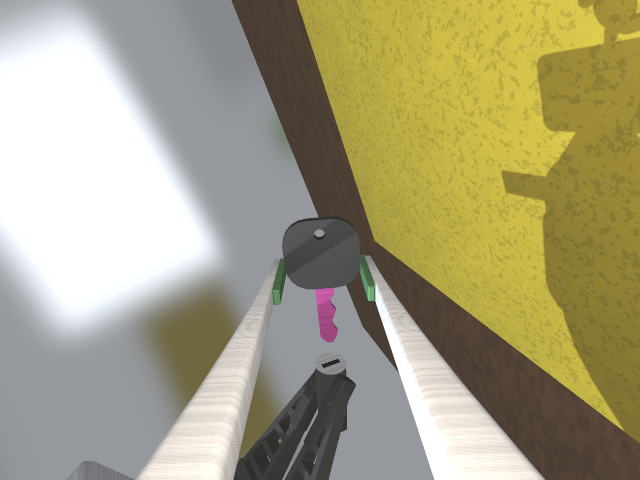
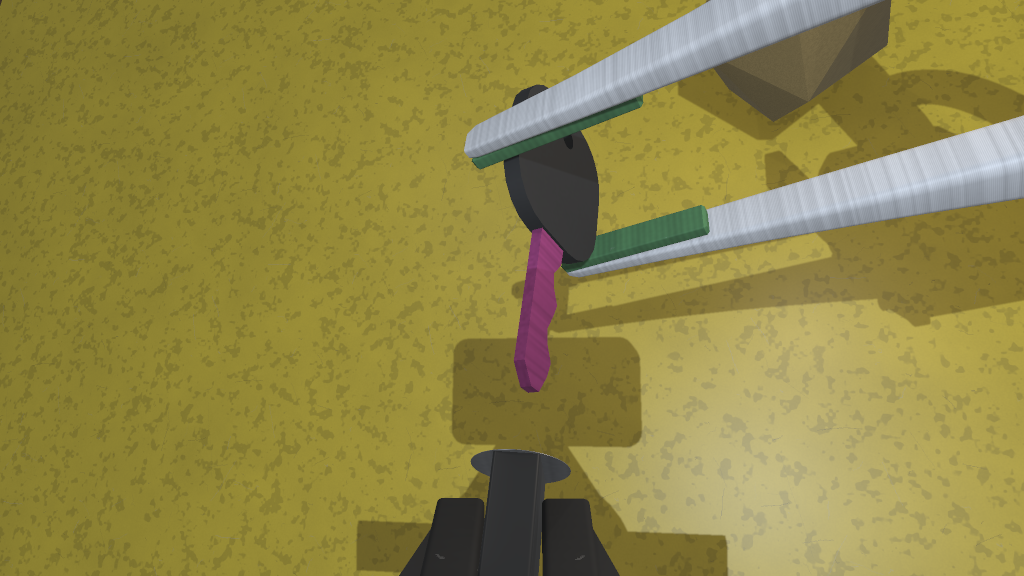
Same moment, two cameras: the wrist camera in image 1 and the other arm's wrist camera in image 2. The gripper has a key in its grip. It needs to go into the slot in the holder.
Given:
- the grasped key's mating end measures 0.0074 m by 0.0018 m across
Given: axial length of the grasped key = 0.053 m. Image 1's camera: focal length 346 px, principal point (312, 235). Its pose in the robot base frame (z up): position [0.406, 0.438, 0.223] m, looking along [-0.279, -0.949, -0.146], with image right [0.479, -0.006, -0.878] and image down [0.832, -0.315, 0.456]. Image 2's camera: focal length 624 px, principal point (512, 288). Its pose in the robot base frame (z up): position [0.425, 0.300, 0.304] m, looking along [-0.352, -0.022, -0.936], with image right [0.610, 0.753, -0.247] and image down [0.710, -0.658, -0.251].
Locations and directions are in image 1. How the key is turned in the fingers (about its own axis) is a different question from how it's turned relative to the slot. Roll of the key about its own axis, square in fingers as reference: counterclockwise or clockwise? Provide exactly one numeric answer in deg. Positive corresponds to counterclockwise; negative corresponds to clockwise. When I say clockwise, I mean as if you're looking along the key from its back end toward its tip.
0

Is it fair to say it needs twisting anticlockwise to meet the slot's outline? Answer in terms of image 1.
Yes

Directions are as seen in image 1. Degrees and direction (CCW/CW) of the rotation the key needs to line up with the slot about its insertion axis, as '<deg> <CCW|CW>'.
25 CCW

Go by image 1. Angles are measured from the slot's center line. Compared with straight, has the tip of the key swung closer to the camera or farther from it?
farther

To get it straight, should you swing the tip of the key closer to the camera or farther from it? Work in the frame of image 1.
closer

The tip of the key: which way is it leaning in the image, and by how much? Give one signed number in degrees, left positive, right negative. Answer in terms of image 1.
-3°

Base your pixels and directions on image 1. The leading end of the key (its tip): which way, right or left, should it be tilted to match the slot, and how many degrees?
Left, 3°

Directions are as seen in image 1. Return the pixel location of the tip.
(330, 340)

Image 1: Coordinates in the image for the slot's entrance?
(330, 363)

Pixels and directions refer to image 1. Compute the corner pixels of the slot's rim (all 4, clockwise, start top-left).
(320, 364), (337, 358), (340, 362), (323, 368)

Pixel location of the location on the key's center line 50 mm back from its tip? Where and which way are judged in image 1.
(318, 227)

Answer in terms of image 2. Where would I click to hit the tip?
(529, 389)

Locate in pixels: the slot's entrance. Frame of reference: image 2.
(520, 467)

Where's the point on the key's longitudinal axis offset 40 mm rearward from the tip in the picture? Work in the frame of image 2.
(556, 174)

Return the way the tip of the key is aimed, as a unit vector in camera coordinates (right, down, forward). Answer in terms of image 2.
[-0.13, 0.86, -0.49]

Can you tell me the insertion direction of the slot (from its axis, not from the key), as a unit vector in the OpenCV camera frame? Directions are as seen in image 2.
[-0.10, 0.82, -0.56]

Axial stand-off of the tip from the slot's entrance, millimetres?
11 mm

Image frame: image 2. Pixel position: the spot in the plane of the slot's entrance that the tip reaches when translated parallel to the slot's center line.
(522, 467)

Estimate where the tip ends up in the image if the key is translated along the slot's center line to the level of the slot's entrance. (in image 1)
(331, 363)
